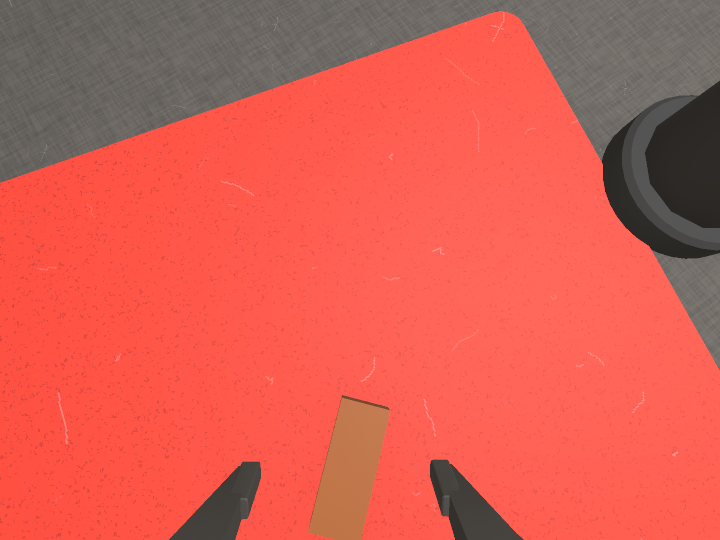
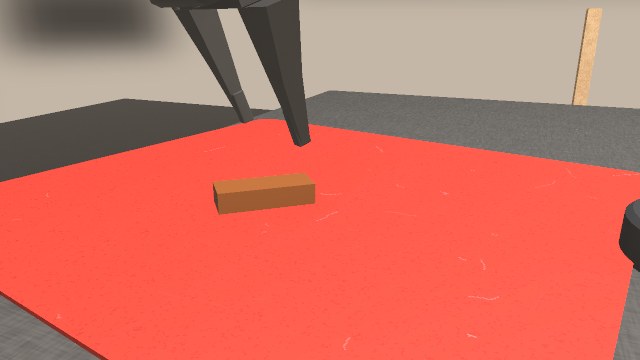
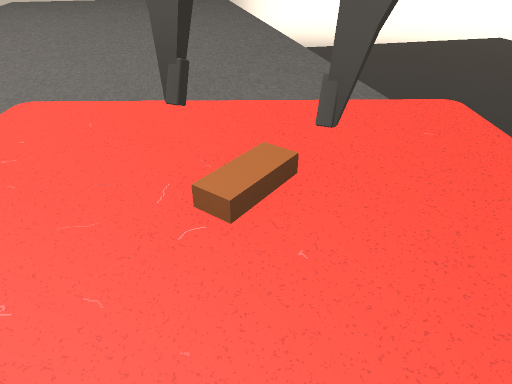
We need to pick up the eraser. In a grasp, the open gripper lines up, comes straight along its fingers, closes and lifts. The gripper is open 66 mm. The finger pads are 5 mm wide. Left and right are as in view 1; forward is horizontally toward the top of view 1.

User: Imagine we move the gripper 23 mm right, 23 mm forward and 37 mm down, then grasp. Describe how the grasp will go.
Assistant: It slips out as the fingers close.

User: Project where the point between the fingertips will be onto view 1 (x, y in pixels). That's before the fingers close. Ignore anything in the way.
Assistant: (392, 397)

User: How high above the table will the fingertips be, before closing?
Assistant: 8 mm

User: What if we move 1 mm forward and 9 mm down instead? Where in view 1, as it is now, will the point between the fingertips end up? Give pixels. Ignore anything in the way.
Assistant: (346, 459)

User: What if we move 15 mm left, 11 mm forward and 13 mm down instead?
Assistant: (311, 433)
